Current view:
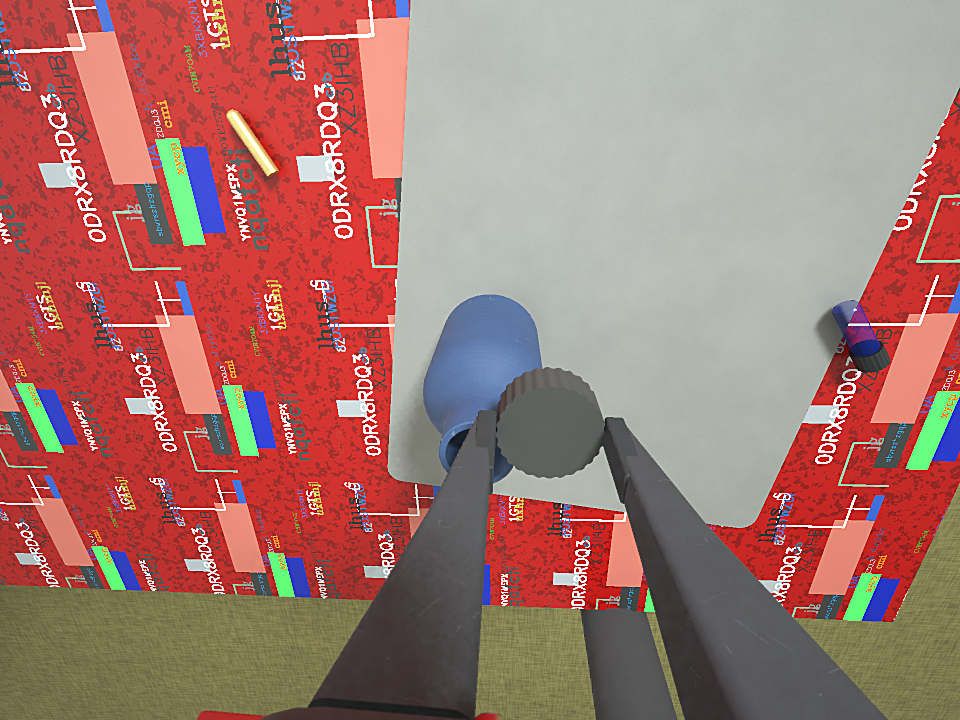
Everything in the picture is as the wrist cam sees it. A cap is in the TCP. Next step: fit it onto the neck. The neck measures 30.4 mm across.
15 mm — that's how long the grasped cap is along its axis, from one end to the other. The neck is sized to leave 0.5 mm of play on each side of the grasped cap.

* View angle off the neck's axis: 36°

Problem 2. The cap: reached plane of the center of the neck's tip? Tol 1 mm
Yes
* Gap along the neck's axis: 0.2 mm
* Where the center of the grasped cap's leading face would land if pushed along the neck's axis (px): x=547, y=412
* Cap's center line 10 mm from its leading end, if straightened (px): x=549, y=426

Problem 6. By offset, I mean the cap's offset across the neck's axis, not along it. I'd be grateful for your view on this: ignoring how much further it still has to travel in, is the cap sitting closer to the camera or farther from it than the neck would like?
closer

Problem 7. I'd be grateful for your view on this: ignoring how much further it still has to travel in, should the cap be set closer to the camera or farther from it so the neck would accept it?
farther

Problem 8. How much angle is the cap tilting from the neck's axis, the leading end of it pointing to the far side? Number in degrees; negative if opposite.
0
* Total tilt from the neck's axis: 0°
